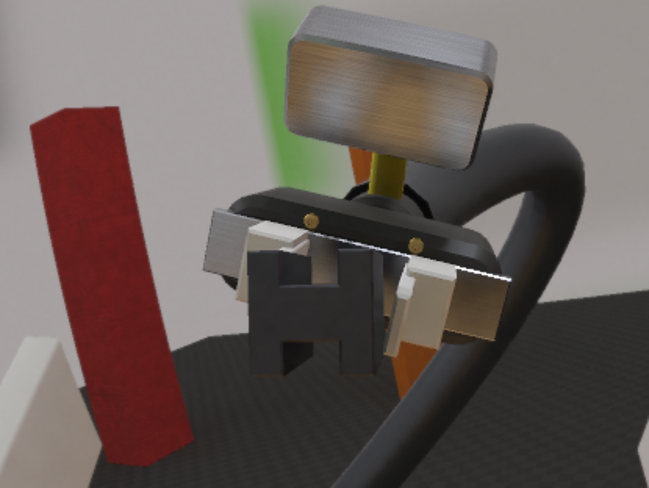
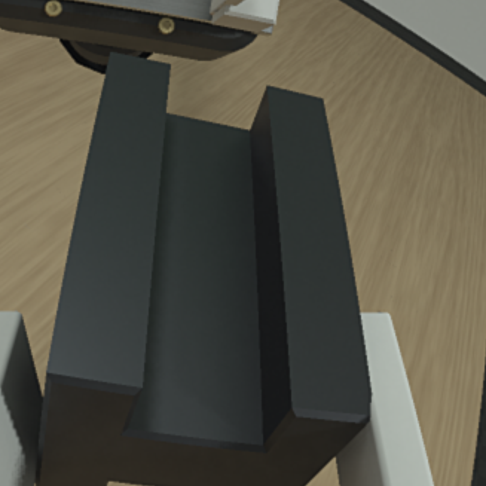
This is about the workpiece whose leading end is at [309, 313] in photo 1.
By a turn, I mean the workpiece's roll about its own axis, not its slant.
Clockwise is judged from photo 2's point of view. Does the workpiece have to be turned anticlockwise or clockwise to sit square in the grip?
anticlockwise
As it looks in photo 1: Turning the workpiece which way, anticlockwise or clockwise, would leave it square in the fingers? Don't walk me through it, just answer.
clockwise
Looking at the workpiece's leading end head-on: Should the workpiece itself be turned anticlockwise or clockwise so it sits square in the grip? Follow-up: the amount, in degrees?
clockwise, 14°
